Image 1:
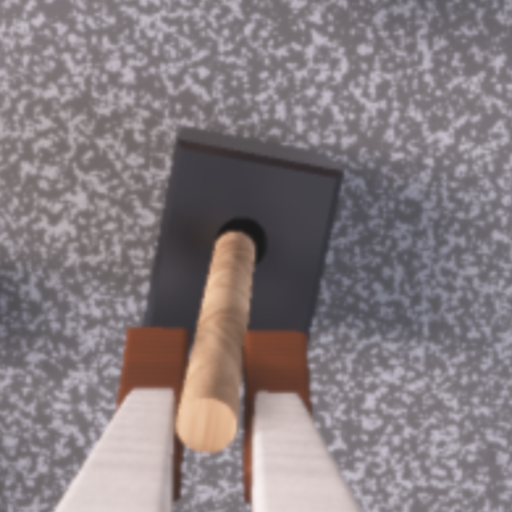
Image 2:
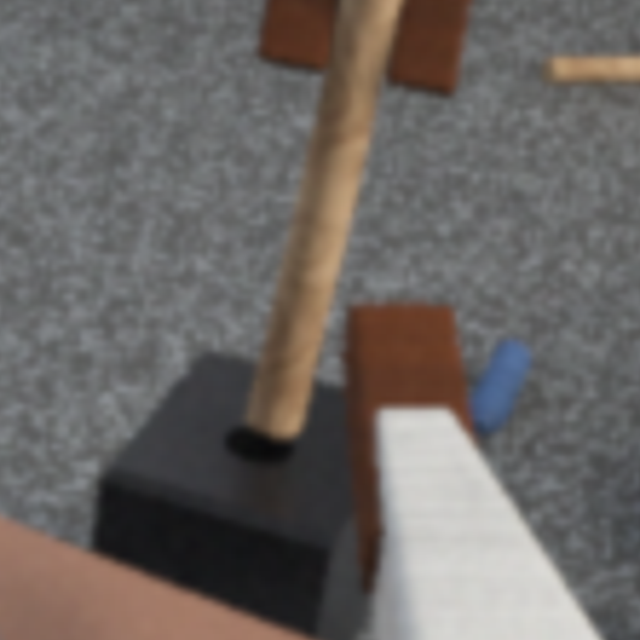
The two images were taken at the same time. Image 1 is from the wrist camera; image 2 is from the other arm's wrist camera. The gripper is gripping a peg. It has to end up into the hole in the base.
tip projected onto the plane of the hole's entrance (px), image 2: (269, 442)
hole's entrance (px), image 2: (259, 444)
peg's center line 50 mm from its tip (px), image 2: (354, 74)
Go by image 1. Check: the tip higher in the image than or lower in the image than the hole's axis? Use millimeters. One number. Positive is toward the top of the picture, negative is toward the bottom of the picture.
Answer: -1.0
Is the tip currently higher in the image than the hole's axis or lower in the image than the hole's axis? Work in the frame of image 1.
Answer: lower
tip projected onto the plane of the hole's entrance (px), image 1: (234, 248)
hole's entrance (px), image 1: (241, 243)
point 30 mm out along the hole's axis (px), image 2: (290, 250)
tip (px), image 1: (234, 251)
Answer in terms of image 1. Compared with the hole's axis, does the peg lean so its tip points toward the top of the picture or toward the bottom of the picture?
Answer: up
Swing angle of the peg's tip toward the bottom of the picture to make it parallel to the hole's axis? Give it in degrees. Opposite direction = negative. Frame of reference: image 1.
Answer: 7
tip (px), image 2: (273, 423)
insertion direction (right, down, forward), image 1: [0.00, -0.19, 0.98]
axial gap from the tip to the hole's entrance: 3.2 mm
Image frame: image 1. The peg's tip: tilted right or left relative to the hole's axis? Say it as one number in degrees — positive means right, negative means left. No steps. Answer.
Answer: 3
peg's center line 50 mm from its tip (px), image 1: (217, 355)
